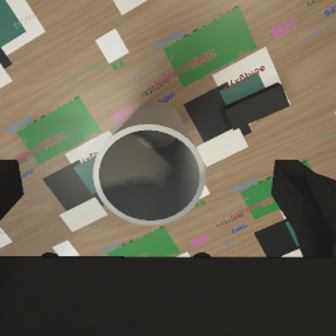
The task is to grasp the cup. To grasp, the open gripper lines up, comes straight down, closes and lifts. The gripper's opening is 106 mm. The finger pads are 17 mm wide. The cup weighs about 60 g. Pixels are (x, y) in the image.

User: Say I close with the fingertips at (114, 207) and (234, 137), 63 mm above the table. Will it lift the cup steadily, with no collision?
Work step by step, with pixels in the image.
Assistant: Way in: clear.
The fingers overlap it by 35 mm from their tips.
Width at the pads: 64 mm
Once gripped, the pads press on it about 20° from head-on.
Weight: about 60 g
Center of mass: (153, 146), 22 mm horizontally from the middle of where it's gripped
The pads can hold that.
Answer: Yes
